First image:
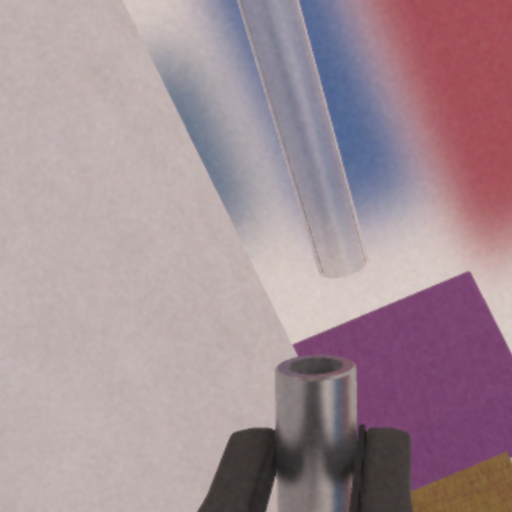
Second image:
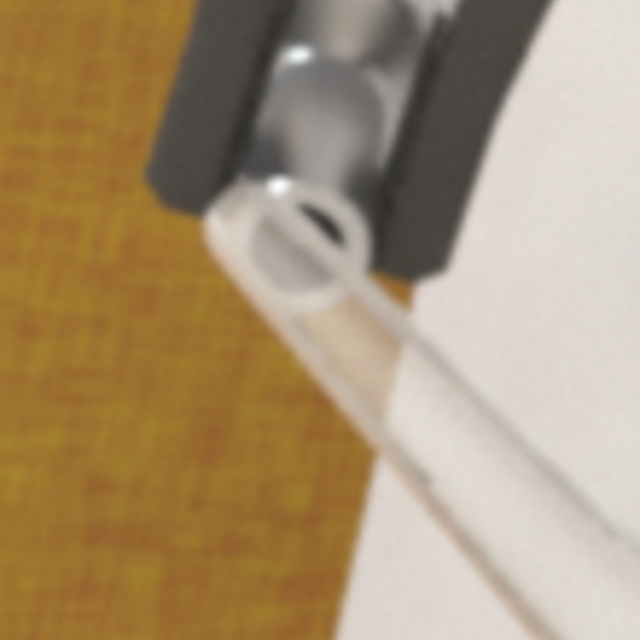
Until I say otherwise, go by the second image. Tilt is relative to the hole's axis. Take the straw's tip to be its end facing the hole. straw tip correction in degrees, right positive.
14

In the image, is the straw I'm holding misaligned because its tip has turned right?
No

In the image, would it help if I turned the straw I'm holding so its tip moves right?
Yes

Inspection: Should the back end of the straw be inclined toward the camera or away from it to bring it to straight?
The back end should be inclined 16° away from the camera.

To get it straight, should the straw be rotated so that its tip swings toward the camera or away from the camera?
Toward the camera

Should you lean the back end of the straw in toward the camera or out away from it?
away

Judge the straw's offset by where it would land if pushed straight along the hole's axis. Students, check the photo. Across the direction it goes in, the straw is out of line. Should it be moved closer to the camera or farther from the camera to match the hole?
Farther

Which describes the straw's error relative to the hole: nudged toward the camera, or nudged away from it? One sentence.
It's nudged toward the camera.

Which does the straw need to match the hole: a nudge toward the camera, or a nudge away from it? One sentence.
It needs a nudge away from the camera.

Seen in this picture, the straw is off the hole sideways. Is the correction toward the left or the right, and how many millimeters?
Toward the right, 4 mm
